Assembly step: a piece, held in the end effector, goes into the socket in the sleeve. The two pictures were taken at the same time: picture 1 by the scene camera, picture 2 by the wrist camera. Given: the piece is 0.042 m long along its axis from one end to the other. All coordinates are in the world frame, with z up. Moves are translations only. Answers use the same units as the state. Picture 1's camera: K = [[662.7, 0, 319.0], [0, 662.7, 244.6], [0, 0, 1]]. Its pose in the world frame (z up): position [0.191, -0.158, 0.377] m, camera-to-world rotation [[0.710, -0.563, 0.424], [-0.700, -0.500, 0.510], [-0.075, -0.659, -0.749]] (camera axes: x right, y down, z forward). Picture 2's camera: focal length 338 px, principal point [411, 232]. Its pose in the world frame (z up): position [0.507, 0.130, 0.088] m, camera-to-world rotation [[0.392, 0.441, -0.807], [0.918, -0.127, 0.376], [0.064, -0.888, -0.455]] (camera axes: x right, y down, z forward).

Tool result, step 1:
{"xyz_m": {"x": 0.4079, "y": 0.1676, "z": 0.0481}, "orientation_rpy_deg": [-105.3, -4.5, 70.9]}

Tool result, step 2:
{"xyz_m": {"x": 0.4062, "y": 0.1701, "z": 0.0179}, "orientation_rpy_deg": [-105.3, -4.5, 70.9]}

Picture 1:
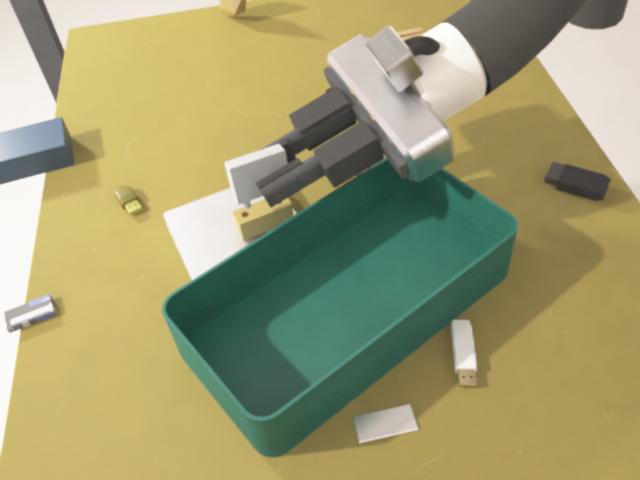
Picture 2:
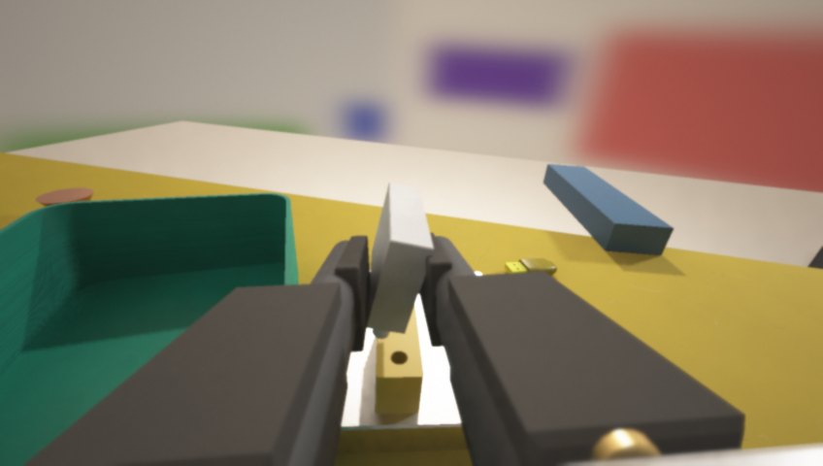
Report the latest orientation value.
[-105.3, -4.5, 70.9]
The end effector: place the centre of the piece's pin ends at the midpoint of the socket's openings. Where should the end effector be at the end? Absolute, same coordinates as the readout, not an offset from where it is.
{"x": 0.4072, "y": 0.1776, "z": 0.0041}
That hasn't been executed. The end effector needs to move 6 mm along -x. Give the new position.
{"x": 0.4002, "y": 0.1701, "z": 0.0179}
